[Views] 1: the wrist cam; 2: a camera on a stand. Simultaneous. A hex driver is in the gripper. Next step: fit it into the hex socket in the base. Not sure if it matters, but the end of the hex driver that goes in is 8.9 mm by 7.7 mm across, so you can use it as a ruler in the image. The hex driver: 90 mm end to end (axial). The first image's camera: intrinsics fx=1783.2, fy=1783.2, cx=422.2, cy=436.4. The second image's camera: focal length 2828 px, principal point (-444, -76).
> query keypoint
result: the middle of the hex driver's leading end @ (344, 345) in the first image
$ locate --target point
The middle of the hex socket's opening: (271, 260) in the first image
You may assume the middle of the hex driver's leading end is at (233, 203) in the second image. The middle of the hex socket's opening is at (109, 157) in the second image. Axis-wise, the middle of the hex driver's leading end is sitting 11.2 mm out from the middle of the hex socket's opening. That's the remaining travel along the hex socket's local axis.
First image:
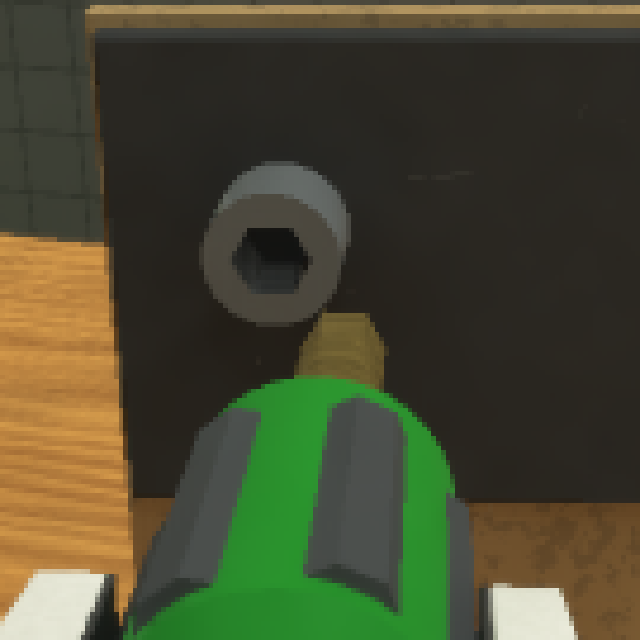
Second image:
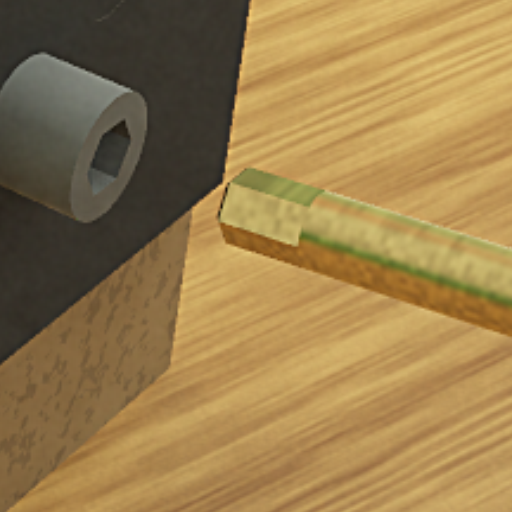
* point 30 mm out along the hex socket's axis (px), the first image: (234, 365)
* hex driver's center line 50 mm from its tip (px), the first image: (315, 525)
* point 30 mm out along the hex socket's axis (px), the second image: (355, 265)
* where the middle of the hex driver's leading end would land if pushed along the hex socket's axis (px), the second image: (146, 165)
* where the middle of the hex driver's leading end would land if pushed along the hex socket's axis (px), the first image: (352, 307)

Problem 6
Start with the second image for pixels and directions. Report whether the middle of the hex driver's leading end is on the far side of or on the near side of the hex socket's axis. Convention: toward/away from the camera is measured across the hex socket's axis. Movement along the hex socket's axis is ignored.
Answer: far side

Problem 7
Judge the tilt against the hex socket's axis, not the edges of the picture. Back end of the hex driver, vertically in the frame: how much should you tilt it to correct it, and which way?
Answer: 5.6°, down

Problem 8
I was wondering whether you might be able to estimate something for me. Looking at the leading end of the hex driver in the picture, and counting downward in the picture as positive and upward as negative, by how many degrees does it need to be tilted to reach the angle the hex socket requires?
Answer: -5.6°

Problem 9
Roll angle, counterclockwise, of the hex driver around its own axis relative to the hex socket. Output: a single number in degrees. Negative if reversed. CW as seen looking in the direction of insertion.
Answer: -2.4

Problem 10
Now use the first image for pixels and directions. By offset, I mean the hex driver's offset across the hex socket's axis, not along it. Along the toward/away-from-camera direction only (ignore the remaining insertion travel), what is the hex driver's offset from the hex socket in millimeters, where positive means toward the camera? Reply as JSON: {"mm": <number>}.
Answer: {"mm": -3}

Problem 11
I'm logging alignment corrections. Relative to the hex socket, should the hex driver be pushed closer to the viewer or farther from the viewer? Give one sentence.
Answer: It should be pushed closer to the viewer.
